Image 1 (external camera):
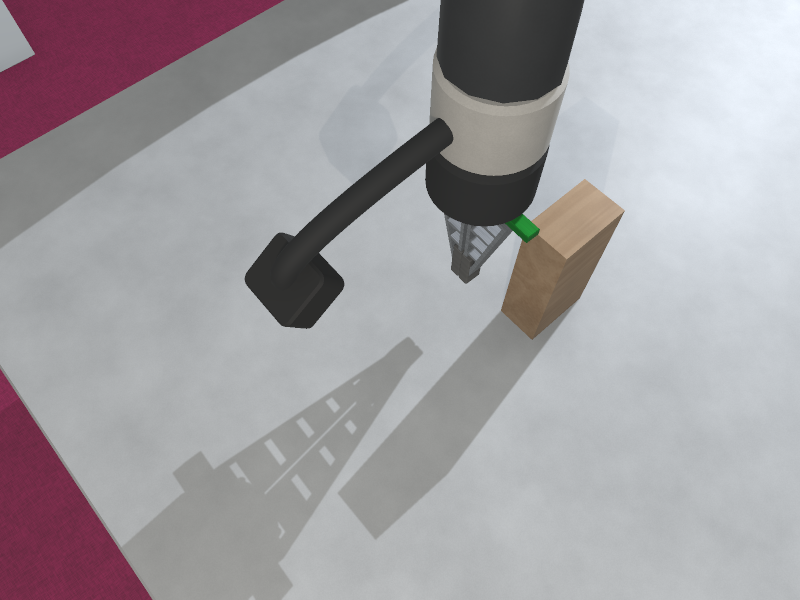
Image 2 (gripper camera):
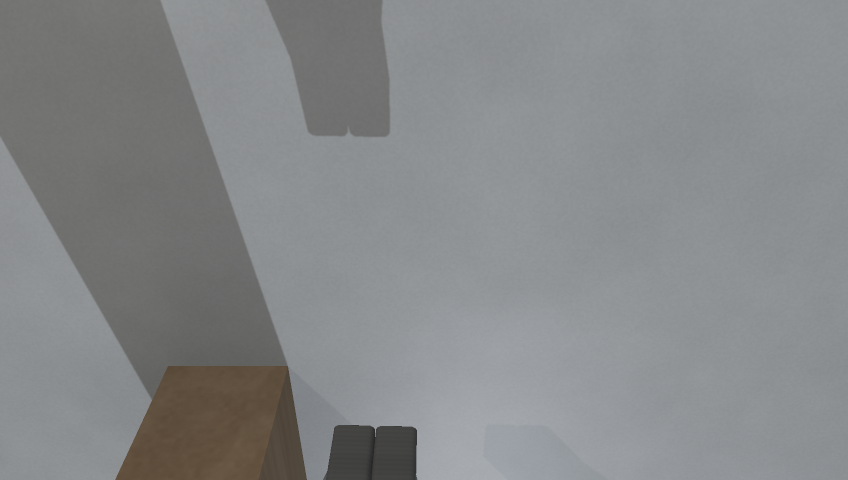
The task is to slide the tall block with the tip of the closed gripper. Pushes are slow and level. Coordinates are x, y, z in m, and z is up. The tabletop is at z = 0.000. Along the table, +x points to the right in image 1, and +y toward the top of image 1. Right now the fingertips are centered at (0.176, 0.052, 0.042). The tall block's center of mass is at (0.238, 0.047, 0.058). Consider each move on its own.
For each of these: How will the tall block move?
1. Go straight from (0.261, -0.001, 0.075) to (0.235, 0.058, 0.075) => It starts to tip over.
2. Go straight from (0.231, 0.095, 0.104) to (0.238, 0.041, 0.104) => It starts to tip over.
